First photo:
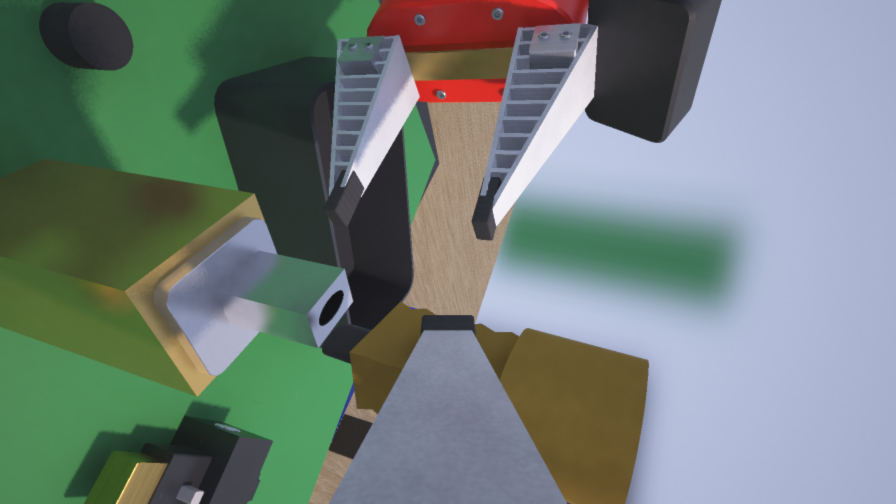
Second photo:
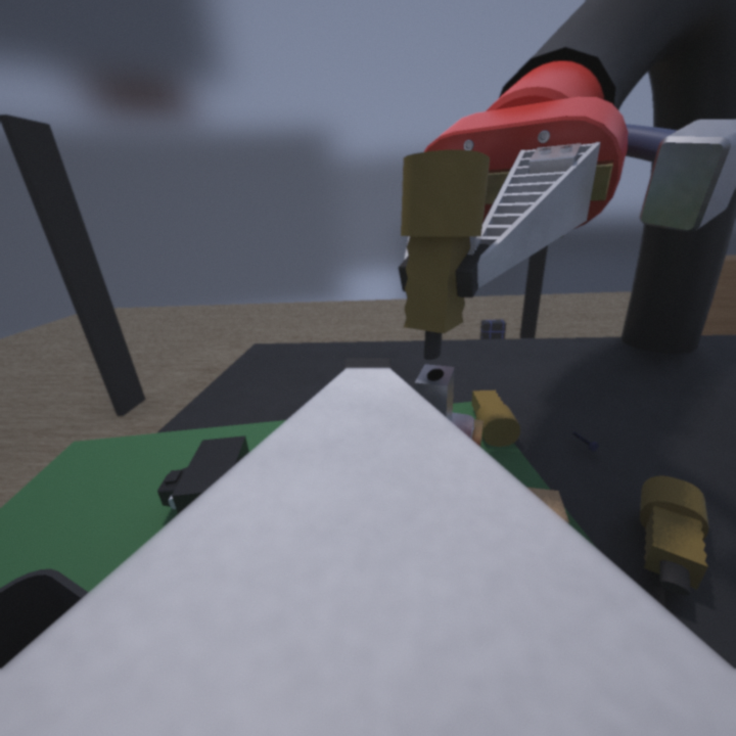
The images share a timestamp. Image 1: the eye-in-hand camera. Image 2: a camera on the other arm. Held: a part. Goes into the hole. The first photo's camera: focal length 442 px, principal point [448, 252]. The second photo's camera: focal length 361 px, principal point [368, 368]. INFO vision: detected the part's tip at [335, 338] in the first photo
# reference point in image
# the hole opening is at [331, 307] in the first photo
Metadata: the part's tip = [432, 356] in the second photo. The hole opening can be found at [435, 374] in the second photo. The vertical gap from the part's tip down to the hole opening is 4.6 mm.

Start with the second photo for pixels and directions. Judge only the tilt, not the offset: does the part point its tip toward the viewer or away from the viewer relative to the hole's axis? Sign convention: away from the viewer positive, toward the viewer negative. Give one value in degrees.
-4
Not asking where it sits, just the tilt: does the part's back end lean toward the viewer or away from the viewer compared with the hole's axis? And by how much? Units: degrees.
Away, 4°
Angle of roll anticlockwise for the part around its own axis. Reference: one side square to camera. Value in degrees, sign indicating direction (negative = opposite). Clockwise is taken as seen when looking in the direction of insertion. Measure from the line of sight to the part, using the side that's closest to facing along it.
-21
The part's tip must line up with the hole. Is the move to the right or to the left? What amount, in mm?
Right, 1.4 mm
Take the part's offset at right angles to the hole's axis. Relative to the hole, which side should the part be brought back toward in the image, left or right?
Right
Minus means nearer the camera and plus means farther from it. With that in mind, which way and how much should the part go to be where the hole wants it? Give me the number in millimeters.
-7.0 mm
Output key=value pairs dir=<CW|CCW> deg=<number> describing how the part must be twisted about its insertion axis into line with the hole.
dir=CCW deg=11
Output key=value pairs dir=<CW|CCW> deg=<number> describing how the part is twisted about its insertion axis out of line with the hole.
dir=CW deg=11
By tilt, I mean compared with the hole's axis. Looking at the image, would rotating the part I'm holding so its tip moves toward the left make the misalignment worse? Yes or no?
Yes
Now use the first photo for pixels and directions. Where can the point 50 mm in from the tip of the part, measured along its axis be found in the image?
[538, 405]
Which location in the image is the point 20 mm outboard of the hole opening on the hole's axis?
[403, 325]
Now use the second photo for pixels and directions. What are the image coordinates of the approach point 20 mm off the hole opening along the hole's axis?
[436, 323]
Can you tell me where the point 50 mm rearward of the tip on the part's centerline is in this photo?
[441, 218]
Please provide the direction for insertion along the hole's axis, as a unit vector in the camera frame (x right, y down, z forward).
[0.06, 0.91, 0.41]
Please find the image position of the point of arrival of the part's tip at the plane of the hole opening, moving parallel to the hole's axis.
[431, 366]
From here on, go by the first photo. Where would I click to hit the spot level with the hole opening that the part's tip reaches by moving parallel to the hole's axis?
[319, 333]
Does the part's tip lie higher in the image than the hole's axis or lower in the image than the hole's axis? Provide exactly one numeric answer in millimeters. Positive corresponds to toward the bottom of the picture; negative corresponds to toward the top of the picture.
+6.9
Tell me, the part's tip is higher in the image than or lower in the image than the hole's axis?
Lower
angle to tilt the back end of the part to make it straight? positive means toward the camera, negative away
-4°
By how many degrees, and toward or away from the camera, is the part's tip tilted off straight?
4 degrees, away from the camera.
